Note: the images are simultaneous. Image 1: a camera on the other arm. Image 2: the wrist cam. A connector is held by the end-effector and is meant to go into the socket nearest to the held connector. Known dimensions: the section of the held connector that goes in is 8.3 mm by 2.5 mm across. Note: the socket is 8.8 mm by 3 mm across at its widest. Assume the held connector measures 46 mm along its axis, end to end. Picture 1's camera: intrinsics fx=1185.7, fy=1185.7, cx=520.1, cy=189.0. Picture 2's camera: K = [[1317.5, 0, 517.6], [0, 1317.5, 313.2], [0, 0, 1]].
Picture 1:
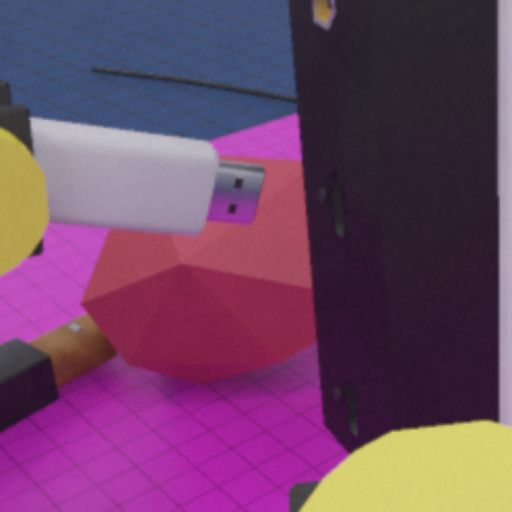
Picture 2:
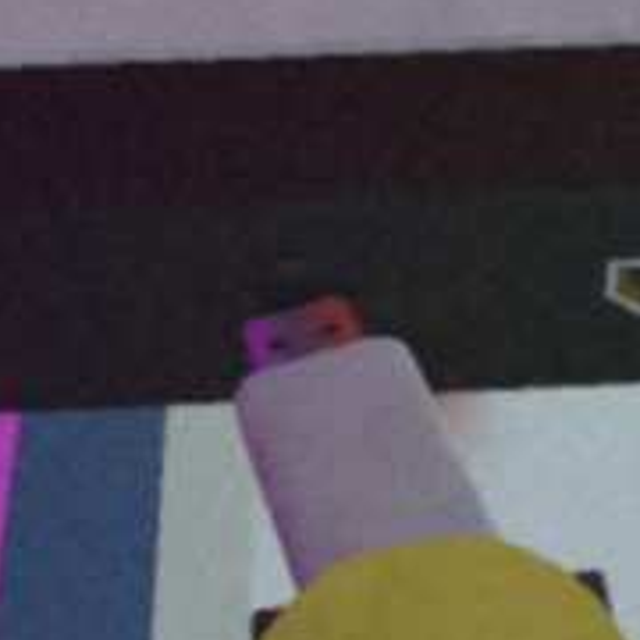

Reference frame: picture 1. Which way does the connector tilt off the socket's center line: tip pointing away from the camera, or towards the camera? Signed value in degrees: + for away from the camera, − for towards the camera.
4
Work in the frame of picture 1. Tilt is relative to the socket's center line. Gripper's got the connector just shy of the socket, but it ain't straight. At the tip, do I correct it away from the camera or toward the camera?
Toward
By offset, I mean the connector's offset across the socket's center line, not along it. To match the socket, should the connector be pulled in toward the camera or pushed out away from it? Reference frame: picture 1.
Pulled in
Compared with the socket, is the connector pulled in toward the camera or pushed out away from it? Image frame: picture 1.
Pushed out
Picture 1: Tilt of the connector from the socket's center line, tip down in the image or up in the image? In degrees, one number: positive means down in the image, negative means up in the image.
20
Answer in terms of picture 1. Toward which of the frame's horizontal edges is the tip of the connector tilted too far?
Toward the bottom edge
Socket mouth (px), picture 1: (337, 206)
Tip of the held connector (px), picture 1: (257, 195)
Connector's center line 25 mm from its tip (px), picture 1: (58, 172)
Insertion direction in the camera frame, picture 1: [0.83, -0.24, 0.50]
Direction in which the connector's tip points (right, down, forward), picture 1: [0.83, 0.11, 0.54]
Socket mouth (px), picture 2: (298, 301)
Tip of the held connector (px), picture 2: (294, 320)
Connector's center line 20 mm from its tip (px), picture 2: (383, 528)
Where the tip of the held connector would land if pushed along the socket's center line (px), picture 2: (300, 237)
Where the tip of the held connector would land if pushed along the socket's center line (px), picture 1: (314, 180)
